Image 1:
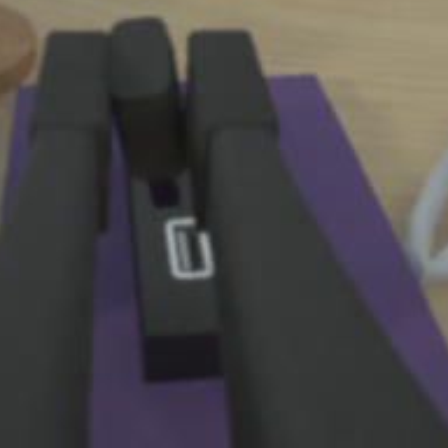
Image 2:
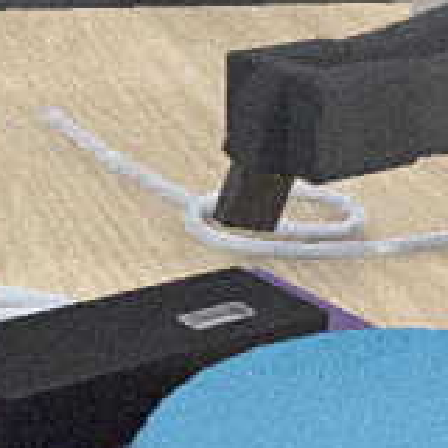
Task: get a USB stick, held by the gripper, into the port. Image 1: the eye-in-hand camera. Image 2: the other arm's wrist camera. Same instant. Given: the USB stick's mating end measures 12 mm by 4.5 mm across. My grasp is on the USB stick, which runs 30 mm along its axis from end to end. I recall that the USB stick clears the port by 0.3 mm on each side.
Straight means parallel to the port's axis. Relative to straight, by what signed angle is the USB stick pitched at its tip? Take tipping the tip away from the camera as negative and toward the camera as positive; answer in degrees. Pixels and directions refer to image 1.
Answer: -16°

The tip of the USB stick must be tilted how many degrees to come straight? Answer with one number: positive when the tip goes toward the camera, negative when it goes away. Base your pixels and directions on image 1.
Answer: +16°

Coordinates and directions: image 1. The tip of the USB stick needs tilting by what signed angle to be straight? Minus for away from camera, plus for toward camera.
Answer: +16°

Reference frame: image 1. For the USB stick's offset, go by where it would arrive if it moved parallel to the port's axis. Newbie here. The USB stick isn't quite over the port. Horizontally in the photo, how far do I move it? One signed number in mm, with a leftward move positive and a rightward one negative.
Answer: -4.7 mm

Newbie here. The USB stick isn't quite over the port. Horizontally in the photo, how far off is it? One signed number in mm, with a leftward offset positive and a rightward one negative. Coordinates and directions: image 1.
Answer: +4.7 mm

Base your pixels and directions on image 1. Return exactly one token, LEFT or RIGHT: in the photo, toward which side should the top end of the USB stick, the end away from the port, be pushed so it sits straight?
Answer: RIGHT

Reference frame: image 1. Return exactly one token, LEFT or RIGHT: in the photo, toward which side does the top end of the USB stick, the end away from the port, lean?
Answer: LEFT

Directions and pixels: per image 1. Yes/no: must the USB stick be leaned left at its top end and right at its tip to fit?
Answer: no

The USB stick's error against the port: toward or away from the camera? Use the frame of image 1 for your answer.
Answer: Toward

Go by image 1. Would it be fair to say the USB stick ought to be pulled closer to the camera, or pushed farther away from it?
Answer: pushed

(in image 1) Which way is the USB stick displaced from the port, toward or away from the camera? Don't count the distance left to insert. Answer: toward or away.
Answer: toward
